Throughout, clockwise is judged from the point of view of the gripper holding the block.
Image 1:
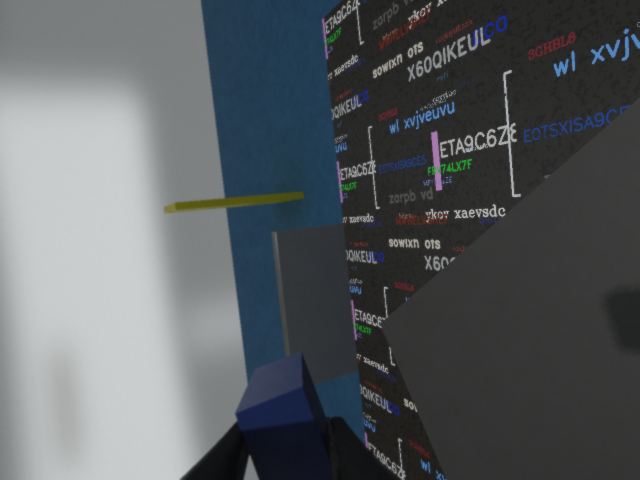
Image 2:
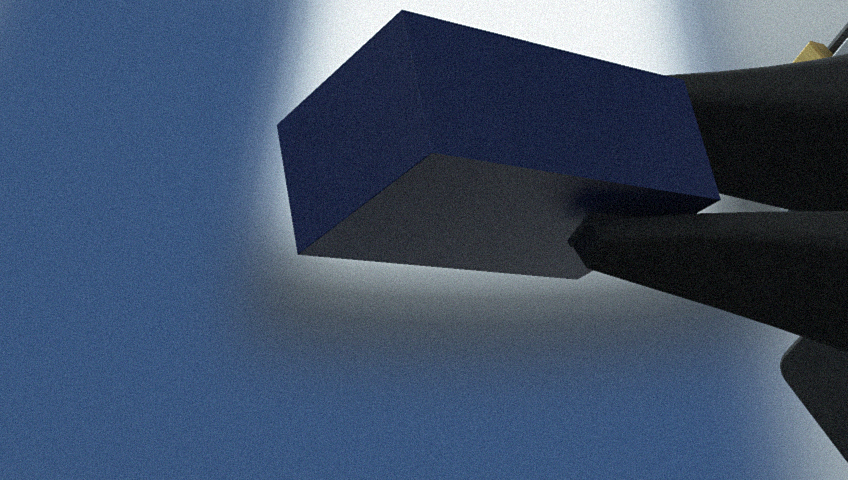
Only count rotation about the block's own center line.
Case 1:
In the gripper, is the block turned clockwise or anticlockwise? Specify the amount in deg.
anticlockwise, 20°
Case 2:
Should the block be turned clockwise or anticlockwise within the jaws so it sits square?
clockwise
